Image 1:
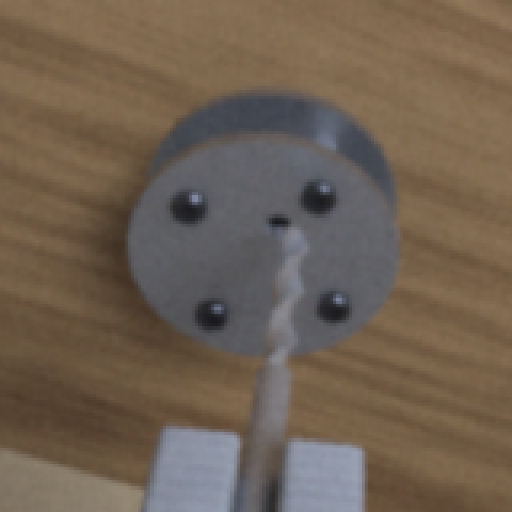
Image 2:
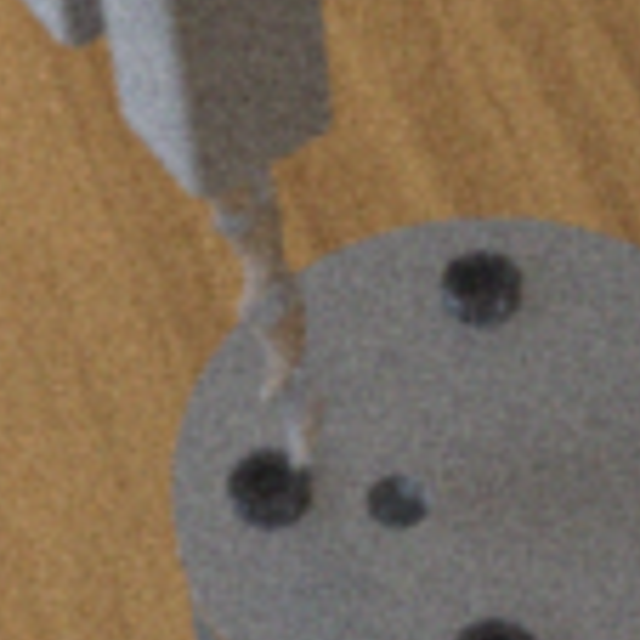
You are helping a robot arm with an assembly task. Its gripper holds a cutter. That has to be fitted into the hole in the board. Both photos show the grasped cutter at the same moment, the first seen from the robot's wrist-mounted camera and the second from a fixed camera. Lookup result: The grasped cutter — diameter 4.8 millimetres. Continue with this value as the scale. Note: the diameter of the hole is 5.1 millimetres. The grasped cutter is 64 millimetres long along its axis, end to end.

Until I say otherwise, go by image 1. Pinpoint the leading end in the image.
(296, 236)
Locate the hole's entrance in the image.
(278, 226)
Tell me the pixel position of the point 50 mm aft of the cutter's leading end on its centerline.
(262, 455)
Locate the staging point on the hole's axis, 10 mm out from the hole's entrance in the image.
(273, 261)
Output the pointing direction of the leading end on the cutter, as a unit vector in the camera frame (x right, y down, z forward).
[0.02, -0.39, 0.92]
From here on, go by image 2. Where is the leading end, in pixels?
(306, 441)
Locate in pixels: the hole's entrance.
(398, 501)
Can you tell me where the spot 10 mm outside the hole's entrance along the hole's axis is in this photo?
(393, 431)
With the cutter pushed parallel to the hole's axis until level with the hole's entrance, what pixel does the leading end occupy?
(314, 507)
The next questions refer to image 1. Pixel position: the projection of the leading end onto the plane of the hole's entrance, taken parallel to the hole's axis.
(300, 203)
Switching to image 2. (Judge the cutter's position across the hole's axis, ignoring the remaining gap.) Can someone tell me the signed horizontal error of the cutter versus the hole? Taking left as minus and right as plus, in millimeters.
-7 mm
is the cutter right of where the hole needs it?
no
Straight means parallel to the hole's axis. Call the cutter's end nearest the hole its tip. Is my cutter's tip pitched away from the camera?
Yes.
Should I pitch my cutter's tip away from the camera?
No.
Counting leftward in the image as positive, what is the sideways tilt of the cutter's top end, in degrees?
4°
